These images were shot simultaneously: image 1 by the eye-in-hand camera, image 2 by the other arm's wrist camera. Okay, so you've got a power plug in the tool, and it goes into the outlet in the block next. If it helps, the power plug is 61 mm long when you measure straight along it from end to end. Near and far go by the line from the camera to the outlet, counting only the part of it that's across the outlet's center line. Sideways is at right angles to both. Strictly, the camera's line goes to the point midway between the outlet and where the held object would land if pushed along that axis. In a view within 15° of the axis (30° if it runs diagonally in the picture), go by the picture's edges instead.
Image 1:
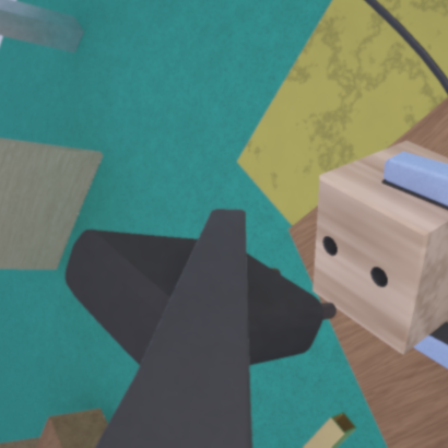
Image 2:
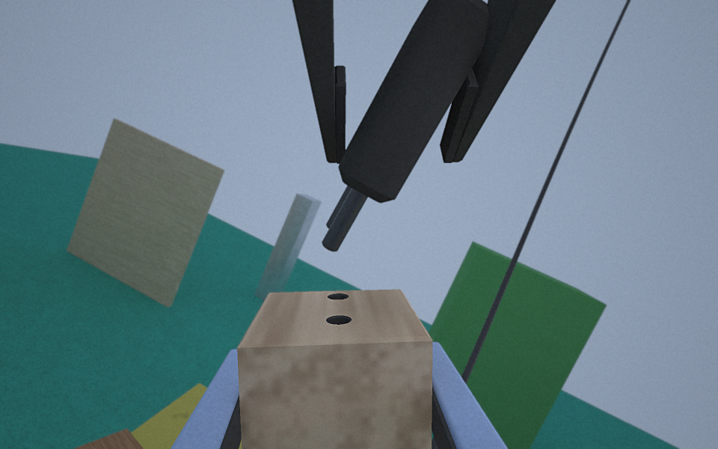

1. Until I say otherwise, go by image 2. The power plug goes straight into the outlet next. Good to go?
No. Swing the power plug's back end 29° to the left and 8° away from the viewer, pivoting on its tip. Move the power plug 2 mm to the right and 1 mm toward the viewer. Then guide it straight in.
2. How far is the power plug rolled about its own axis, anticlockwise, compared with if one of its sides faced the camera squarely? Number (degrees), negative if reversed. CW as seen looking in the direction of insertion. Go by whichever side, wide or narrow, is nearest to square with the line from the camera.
5
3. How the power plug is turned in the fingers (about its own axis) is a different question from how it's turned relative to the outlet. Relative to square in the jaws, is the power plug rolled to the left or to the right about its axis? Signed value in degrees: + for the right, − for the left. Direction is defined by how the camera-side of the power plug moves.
-2
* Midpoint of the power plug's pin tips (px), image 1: (302,292)
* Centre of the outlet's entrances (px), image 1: (353,261)
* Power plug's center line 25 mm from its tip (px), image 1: (240,296)
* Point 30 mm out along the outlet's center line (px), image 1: (269,306)
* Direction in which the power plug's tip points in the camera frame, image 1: [0.58, 0.15, 0.80]
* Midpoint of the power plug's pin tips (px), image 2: (330,237)
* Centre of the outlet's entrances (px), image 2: (338,307)
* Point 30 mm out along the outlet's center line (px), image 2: (336,194)
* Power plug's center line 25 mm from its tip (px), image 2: (377,153)
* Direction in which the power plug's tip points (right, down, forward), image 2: [-0.49, 0.85, 0.18]
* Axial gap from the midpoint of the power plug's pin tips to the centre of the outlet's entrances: 19 mm
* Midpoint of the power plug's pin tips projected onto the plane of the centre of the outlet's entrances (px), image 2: (331,306)
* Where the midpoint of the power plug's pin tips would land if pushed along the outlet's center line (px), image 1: (351,265)
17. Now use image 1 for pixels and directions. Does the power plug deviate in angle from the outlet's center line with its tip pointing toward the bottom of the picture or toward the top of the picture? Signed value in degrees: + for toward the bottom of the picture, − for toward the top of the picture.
14
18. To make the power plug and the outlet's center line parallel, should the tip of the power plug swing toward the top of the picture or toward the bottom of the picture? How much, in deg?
14° up
